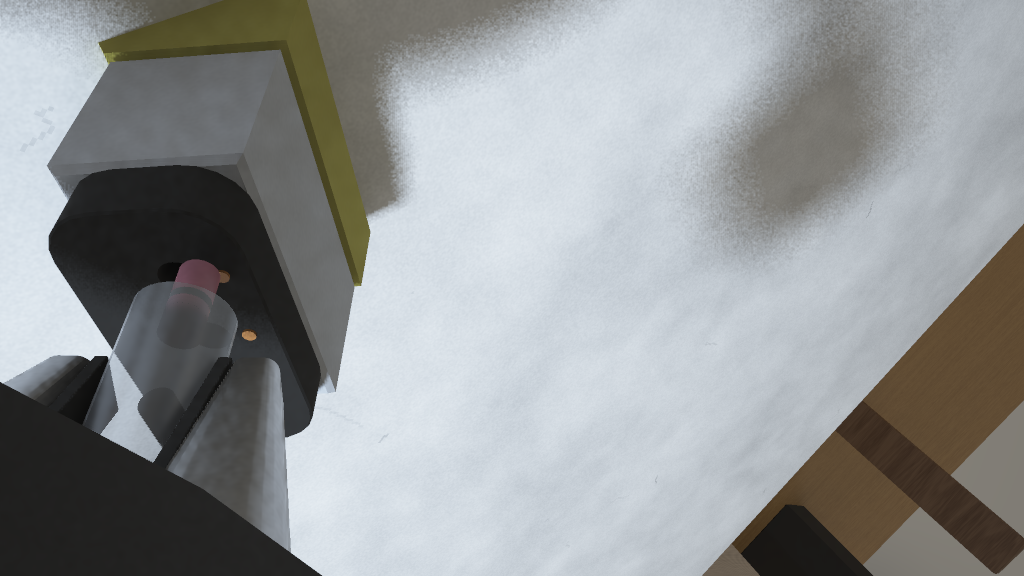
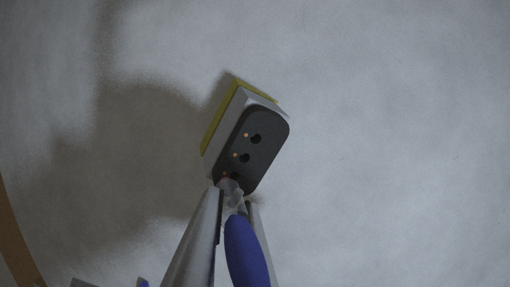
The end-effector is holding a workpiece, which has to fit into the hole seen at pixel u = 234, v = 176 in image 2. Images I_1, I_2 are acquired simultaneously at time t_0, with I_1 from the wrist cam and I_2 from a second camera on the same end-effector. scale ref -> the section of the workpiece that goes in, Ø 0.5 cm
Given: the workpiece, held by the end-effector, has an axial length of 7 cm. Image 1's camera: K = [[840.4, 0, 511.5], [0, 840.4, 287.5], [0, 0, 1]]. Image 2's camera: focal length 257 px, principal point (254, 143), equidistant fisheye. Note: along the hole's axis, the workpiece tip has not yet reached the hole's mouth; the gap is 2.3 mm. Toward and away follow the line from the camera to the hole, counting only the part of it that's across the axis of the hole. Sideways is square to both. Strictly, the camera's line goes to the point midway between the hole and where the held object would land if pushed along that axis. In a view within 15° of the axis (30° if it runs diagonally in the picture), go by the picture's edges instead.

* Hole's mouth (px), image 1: (180, 277)
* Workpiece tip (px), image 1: (200, 272)
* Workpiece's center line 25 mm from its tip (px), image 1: (142, 441)
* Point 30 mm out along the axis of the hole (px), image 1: (103, 478)
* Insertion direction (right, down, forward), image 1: [0.00, -0.72, 0.69]
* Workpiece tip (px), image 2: (224, 180)
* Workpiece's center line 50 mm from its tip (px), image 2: (244, 256)
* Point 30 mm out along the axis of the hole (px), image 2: (246, 214)
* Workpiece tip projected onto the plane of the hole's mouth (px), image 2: (224, 178)
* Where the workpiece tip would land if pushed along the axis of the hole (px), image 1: (205, 260)
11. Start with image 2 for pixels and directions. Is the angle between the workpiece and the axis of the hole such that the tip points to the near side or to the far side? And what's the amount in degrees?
Far side, 1°
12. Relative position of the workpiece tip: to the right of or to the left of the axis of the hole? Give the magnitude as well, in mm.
Left, 5.3 mm
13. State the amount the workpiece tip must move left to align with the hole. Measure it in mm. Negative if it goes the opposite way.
-5.3
